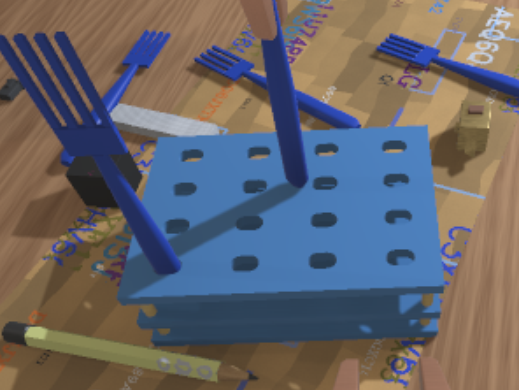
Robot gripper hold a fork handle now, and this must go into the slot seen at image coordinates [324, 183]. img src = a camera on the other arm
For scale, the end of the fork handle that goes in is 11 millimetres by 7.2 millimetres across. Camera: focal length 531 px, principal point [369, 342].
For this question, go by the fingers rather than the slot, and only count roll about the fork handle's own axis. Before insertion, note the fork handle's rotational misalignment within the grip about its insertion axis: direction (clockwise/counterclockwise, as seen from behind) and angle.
Clockwise, 11°

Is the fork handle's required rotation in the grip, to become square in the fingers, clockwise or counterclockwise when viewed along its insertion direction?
Counterclockwise

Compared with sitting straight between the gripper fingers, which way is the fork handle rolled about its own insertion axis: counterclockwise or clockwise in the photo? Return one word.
clockwise

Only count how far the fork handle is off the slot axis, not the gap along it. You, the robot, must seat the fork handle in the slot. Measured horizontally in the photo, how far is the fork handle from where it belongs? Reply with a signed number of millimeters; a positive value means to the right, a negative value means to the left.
-12 mm

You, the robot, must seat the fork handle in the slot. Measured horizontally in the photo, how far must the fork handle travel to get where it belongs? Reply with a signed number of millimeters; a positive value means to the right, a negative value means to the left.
+12 mm

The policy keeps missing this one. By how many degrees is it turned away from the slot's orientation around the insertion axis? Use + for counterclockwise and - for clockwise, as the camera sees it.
-30°
